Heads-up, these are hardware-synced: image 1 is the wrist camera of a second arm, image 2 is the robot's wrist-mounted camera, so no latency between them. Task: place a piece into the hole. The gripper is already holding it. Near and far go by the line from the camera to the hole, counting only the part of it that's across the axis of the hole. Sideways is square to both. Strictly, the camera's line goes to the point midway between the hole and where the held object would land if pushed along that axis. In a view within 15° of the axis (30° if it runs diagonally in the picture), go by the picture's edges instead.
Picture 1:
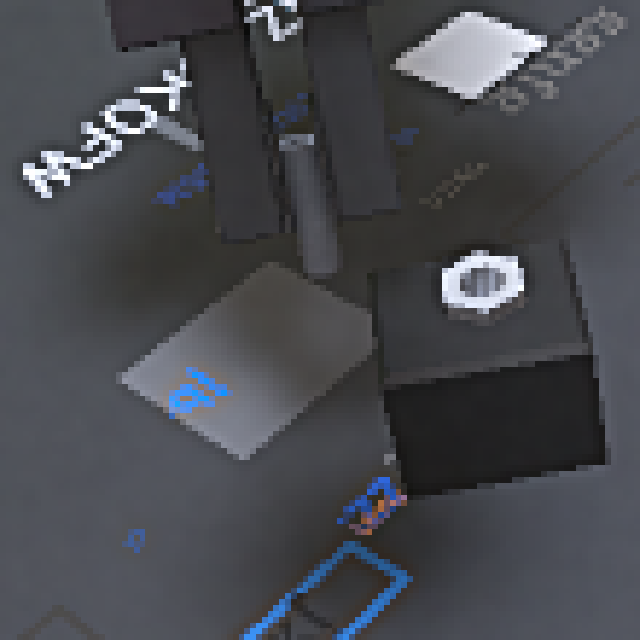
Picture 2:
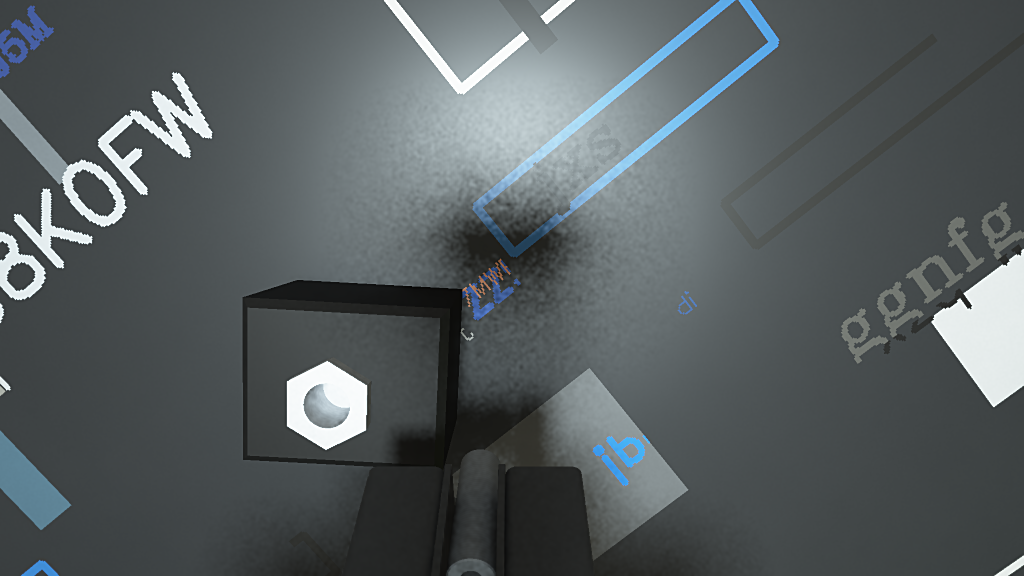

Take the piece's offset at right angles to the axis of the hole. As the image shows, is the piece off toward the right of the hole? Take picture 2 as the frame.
Yes
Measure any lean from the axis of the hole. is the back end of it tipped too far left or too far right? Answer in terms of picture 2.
right
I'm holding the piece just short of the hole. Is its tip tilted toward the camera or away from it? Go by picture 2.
Toward the camera.
